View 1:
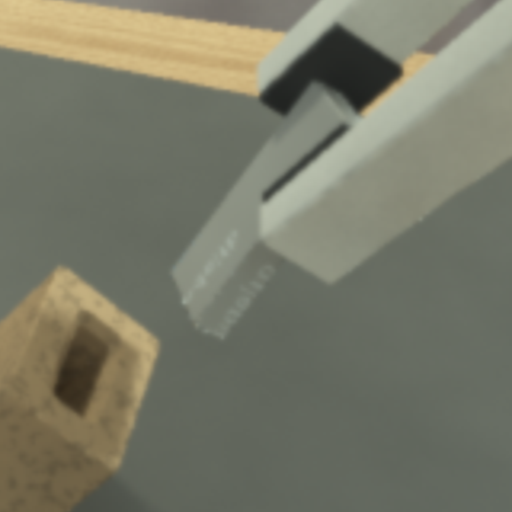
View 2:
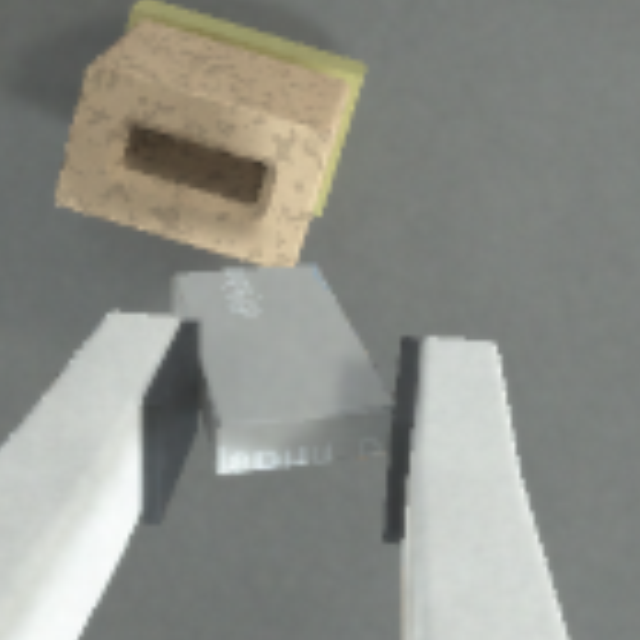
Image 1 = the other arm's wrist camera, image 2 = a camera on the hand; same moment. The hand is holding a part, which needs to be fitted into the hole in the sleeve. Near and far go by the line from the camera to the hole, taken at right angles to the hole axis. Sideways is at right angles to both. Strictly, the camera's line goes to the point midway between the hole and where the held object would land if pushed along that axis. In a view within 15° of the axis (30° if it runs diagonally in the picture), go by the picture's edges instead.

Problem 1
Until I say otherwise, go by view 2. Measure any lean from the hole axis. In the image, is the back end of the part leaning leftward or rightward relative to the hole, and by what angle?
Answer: Rightward, 17°
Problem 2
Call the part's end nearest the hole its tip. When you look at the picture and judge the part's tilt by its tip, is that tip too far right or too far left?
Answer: The tip is too far left.
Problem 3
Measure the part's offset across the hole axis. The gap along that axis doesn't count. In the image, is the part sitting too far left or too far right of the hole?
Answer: Right
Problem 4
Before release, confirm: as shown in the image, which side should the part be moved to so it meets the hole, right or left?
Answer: Left
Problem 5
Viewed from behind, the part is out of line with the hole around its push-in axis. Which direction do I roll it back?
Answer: Clockwise
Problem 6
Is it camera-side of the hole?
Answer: No.
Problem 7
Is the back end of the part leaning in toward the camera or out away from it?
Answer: toward
